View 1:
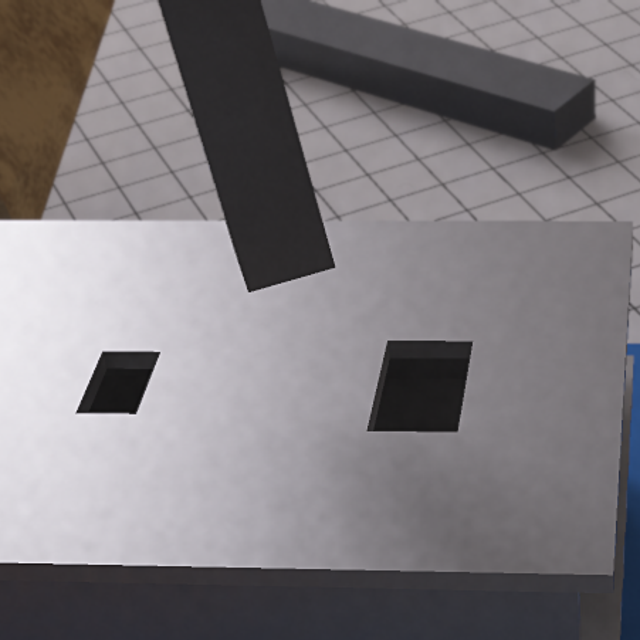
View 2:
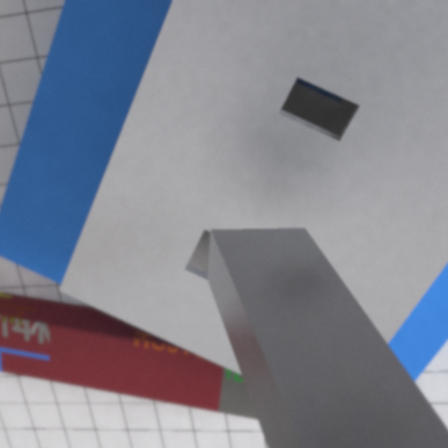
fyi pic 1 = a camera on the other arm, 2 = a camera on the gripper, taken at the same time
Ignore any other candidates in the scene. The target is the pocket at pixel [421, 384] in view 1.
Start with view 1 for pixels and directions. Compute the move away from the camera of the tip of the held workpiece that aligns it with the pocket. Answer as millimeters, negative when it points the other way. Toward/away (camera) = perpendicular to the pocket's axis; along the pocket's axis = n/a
-3
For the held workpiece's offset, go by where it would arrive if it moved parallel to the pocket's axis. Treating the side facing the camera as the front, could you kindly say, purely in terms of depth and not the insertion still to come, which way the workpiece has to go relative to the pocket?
Toward the front
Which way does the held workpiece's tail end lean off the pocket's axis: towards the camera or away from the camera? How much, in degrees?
Away, 16.7 degrees
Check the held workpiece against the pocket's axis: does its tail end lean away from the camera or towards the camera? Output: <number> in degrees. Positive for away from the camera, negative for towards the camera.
+16.7
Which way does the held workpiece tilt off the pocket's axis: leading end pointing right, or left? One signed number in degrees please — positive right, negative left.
+7.2
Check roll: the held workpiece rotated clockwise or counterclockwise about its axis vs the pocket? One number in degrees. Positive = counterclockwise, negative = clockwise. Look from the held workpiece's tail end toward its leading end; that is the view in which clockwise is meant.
+20.6
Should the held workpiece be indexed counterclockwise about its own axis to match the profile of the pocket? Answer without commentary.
No
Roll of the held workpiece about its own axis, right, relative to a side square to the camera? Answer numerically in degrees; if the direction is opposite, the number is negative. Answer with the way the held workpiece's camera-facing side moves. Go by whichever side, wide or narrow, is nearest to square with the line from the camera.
+2.0
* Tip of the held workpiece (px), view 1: (283, 260)
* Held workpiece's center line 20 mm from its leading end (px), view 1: (224, 60)
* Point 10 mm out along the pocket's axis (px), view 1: (412, 306)
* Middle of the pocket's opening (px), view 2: (232, 267)
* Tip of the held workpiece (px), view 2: (255, 254)
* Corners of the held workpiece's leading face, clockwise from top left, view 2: (210, 229), (305, 227), (299, 278), (207, 280)
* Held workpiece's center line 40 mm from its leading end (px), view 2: (332, 401)
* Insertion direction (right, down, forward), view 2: [0.23, -0.50, 0.83]
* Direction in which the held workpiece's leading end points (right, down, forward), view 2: [-0.07, -0.44, 0.90]
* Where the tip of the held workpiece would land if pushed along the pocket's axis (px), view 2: (264, 212)
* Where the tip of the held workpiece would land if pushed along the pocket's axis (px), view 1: (304, 382)
